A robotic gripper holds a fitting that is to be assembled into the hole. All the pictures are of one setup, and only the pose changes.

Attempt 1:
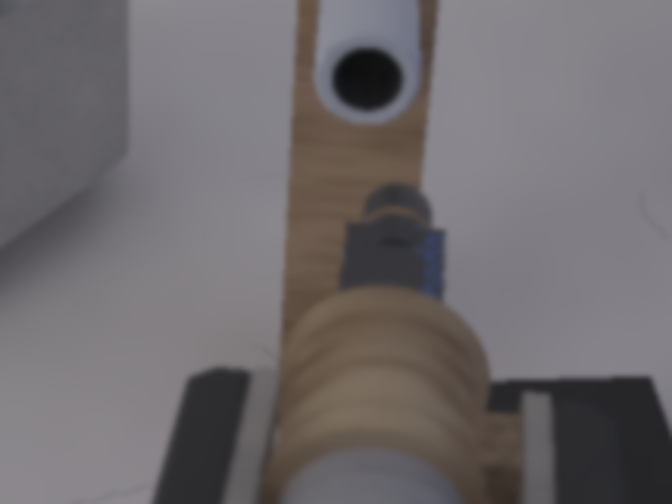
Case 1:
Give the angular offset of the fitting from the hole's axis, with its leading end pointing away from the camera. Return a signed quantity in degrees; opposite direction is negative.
4
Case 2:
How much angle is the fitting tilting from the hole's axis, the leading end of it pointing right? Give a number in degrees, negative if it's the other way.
2
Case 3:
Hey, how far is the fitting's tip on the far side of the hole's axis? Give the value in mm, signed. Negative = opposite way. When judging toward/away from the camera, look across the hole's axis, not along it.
6.7

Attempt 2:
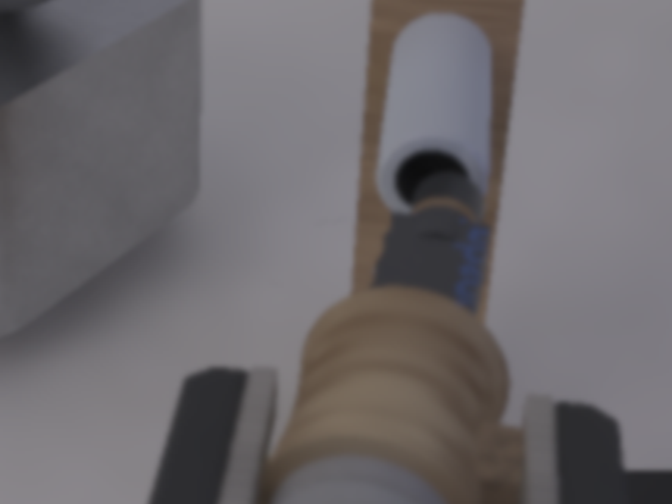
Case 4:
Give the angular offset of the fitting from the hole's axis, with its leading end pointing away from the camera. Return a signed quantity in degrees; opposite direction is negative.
3
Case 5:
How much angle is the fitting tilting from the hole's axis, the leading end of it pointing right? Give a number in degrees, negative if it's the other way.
6
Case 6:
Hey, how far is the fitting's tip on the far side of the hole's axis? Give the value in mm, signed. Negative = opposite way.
1.3

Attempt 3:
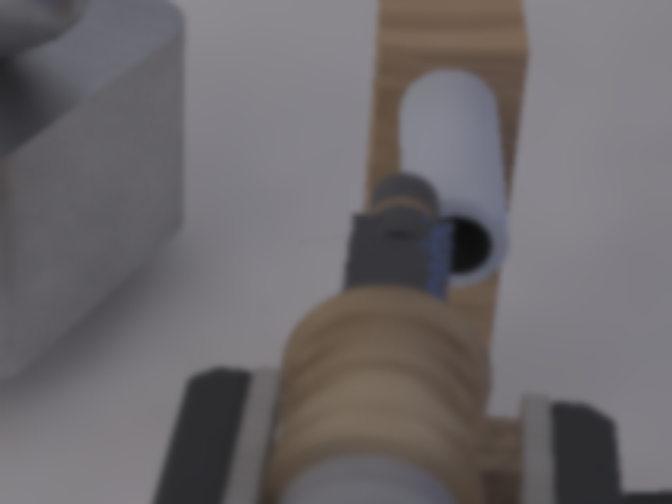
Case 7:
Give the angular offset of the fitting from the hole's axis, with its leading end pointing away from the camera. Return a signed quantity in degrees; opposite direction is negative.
5
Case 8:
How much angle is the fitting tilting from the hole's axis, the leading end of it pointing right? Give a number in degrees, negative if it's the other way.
3
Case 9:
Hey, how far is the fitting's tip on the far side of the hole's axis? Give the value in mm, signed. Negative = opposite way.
-5.8

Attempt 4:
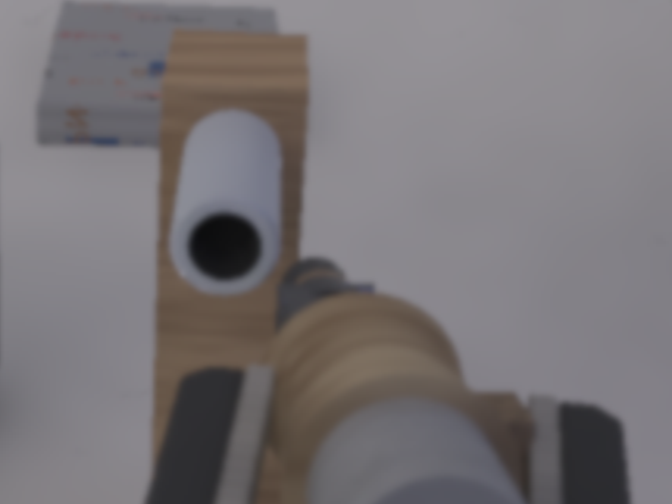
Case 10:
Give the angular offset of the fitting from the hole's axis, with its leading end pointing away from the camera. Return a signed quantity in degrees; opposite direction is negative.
8
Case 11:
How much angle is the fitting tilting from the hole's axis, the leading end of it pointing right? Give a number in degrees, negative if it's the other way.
-6
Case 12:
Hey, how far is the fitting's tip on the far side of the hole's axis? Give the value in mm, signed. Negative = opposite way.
3.5

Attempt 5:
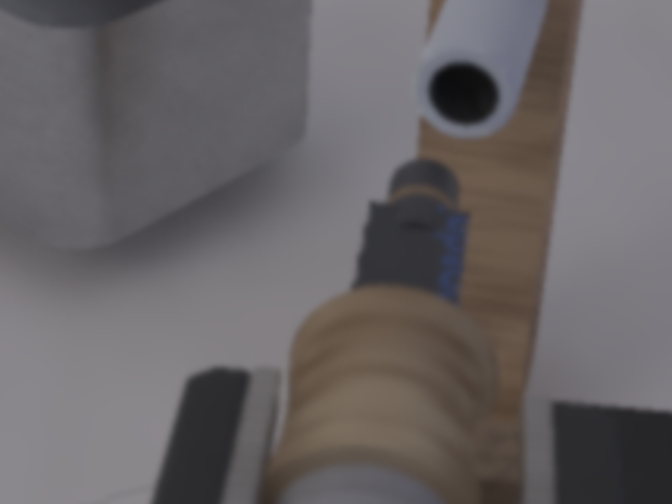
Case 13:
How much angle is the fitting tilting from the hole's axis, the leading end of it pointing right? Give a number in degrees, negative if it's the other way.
-6
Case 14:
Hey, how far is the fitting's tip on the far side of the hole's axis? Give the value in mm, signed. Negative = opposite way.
3.0

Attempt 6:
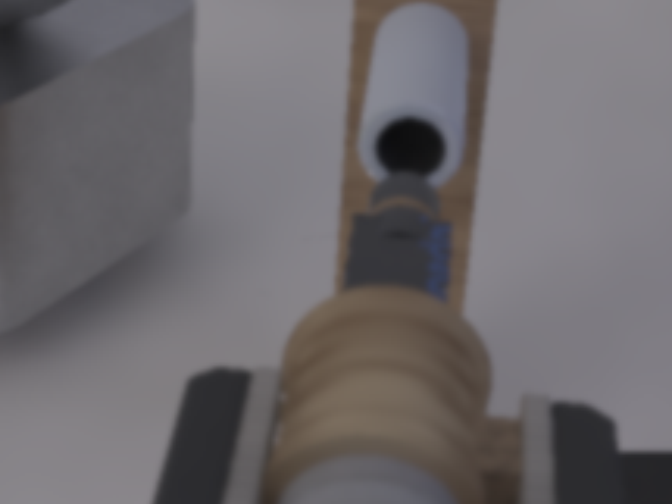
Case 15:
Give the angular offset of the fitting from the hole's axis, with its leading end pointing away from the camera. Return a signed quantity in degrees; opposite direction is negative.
0
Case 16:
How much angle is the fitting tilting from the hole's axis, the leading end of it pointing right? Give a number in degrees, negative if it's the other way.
0
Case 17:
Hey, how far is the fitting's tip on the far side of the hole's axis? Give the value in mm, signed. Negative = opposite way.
0.0

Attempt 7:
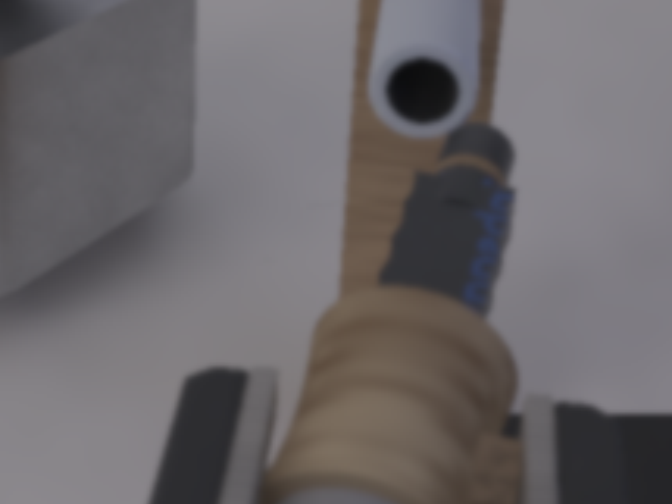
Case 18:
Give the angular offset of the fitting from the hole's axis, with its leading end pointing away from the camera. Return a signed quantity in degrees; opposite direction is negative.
-11
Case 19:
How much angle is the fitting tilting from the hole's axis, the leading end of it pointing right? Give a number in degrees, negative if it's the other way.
9
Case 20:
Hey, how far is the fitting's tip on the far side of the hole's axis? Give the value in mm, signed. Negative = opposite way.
1.2

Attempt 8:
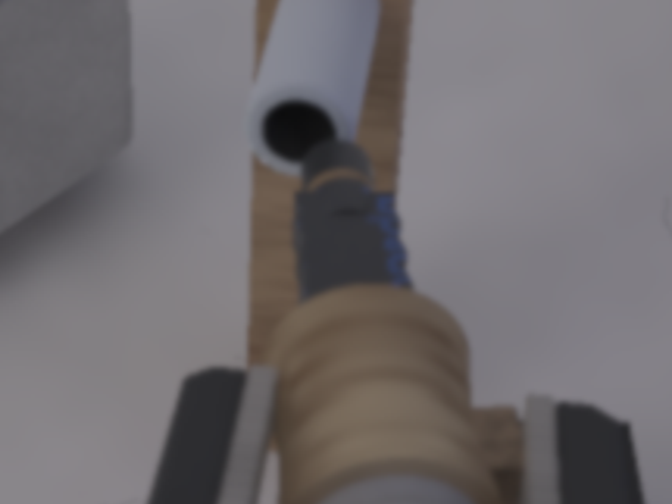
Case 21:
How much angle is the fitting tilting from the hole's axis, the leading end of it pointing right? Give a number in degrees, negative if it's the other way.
-11
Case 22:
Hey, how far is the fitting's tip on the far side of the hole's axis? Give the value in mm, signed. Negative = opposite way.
1.5
